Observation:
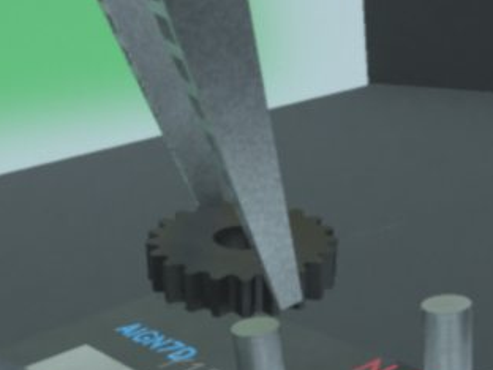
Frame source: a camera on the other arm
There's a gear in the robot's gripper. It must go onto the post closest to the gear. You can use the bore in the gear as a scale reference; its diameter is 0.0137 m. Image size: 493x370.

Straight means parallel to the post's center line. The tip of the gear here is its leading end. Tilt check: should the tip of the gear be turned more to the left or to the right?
right
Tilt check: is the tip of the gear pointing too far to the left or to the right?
left
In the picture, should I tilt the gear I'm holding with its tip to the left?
No
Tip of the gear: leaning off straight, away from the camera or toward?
Away
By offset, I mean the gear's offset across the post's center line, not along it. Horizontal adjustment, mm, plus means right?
1.4 mm
